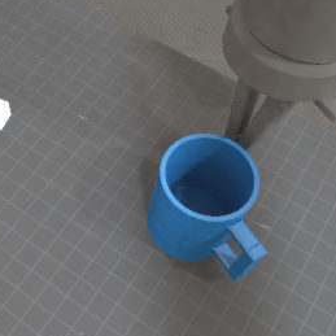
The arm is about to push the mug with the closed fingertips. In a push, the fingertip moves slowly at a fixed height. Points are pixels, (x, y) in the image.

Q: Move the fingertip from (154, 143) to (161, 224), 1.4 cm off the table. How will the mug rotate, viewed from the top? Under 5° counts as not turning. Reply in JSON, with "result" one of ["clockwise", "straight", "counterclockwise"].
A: {"result": "counterclockwise"}
